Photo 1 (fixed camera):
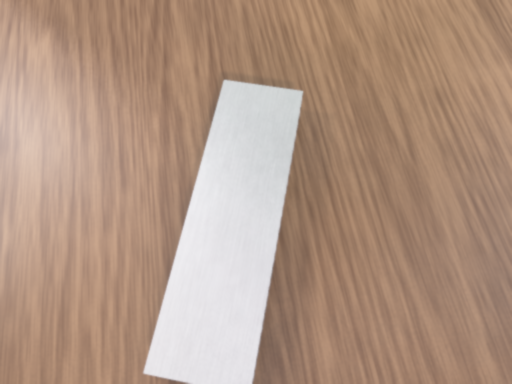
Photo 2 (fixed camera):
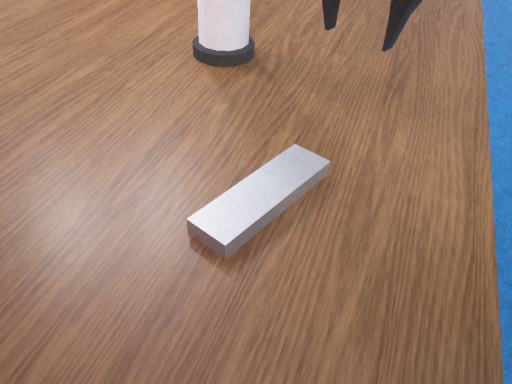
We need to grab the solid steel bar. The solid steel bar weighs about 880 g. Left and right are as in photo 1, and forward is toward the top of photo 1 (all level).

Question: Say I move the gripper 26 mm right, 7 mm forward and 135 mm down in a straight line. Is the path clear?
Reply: Yes
